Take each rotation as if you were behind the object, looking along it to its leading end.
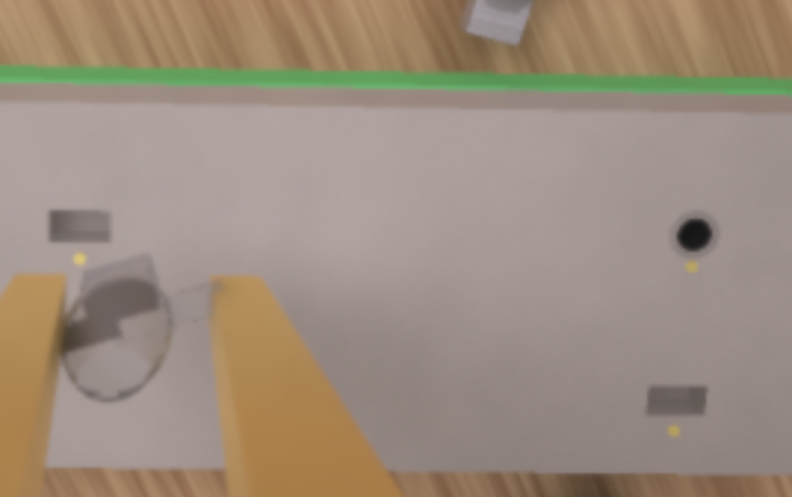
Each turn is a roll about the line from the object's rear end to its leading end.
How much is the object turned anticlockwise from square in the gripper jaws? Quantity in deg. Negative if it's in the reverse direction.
18
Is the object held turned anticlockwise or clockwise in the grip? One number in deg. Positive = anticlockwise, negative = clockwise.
18
